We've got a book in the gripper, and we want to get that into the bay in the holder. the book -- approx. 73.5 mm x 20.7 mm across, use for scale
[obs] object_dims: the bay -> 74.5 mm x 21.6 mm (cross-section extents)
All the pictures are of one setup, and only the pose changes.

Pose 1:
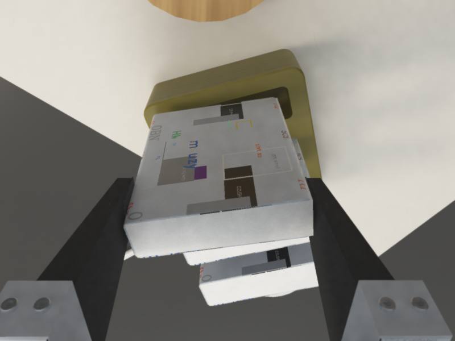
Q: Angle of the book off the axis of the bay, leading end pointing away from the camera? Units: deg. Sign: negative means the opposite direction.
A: -1

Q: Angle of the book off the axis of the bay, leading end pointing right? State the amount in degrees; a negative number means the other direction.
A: -1

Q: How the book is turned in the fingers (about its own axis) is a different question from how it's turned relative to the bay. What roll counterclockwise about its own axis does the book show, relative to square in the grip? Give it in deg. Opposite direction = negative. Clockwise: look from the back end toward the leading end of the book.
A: 8

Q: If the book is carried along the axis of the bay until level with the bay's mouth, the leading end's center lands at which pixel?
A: (216, 115)

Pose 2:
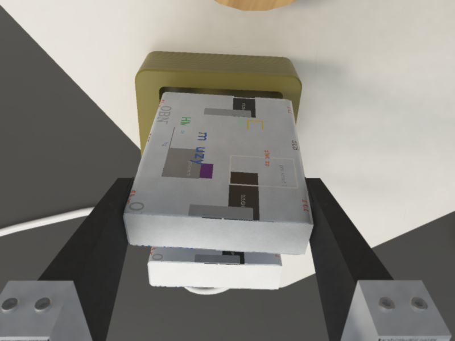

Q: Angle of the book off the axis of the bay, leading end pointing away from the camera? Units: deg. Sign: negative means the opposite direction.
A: -7

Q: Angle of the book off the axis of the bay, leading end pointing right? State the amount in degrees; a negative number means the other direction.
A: 2

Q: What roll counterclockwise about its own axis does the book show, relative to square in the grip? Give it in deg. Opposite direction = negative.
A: -2

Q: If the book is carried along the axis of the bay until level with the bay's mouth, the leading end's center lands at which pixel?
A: (225, 103)
